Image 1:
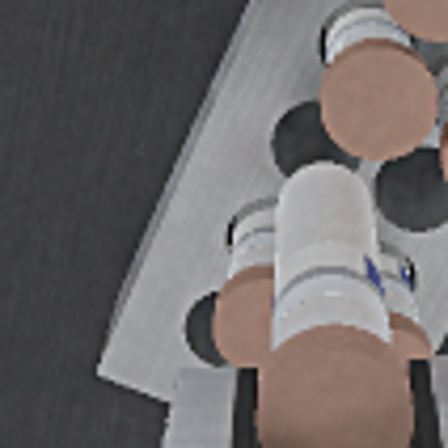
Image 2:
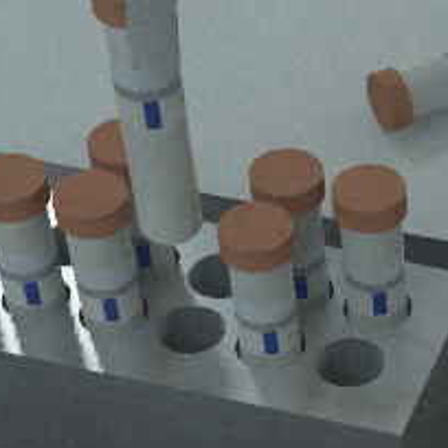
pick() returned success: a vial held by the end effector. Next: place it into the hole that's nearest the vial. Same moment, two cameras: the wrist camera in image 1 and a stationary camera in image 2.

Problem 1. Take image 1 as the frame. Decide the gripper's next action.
It's lined up and straight, so guide it straight in.
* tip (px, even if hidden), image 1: (324, 204)
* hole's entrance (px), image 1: (318, 144)
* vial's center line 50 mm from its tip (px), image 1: (331, 339)
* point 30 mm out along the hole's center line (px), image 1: (320, 200)
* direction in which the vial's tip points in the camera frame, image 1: [-0.04, -0.41, 0.91]
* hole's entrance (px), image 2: (191, 329)
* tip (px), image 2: (171, 226)
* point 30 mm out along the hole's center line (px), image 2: (176, 240)
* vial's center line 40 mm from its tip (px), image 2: (149, 93)
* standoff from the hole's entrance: 34 mm
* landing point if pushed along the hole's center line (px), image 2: (188, 328)
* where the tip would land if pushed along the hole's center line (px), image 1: (321, 141)
